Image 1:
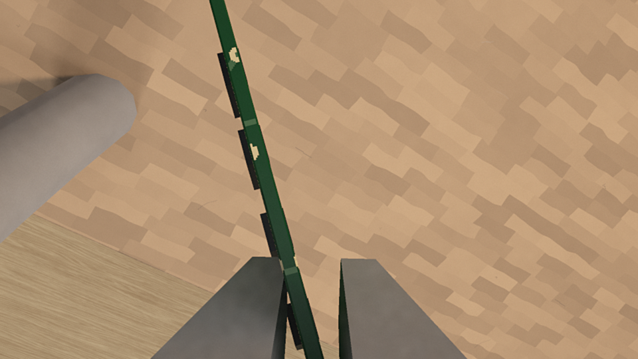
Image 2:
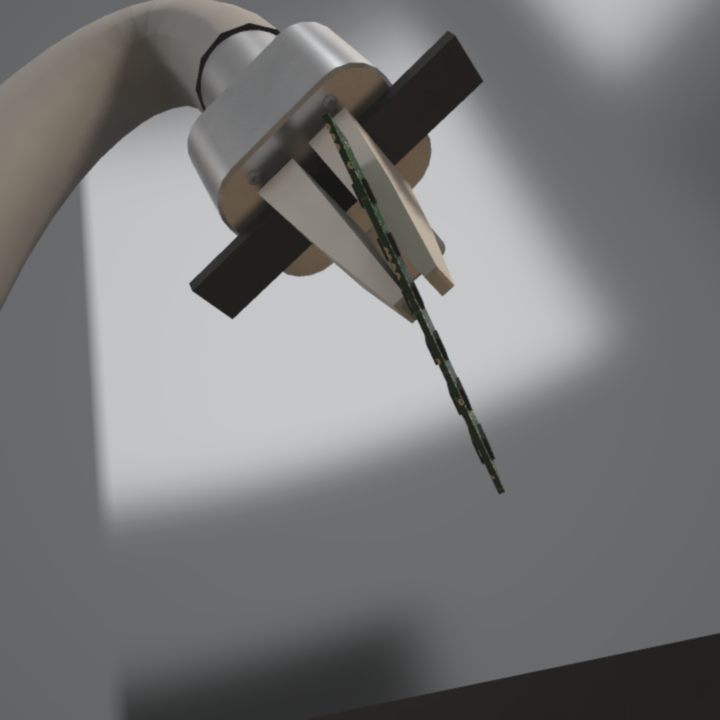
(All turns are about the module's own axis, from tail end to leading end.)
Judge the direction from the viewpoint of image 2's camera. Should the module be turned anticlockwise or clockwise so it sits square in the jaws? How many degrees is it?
anticlockwise, 17°

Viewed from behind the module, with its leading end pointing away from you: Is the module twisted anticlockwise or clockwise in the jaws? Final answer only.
anticlockwise

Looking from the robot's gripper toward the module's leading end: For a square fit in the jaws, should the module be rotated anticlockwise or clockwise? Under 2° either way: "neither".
clockwise

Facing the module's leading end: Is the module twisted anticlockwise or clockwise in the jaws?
clockwise
